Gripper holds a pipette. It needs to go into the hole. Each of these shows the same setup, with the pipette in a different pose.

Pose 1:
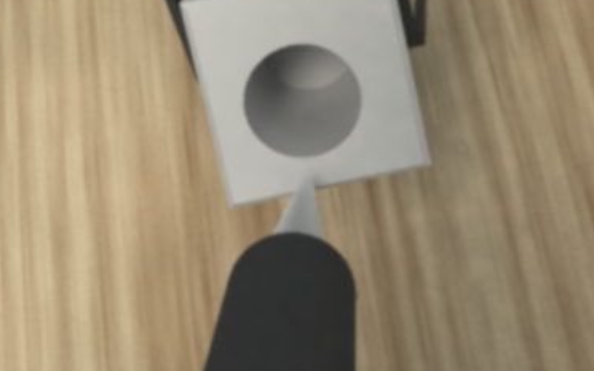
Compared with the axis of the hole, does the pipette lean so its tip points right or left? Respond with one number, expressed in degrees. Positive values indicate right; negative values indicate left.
+2
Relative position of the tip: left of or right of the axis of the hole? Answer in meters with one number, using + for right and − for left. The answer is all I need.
+0.0015
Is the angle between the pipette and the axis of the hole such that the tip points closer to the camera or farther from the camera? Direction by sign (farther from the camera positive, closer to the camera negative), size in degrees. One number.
+2
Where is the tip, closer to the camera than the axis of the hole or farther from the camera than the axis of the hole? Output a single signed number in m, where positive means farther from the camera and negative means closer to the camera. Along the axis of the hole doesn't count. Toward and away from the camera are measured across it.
+0.0120
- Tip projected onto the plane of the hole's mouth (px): (306, 176)

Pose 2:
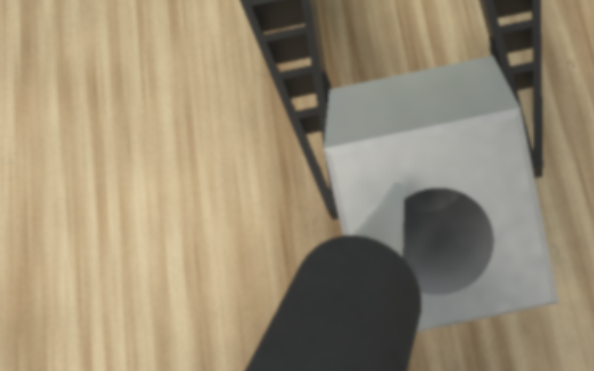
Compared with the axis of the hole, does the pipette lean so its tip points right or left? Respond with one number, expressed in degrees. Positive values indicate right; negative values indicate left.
+10
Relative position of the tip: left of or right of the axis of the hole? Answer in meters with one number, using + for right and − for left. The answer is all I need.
-0.0050
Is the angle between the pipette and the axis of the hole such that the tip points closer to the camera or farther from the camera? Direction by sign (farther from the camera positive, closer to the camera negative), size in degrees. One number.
+2
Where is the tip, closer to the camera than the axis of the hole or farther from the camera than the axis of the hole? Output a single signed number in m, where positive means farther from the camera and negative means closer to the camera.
-0.0136
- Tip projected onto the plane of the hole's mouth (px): (395, 165)
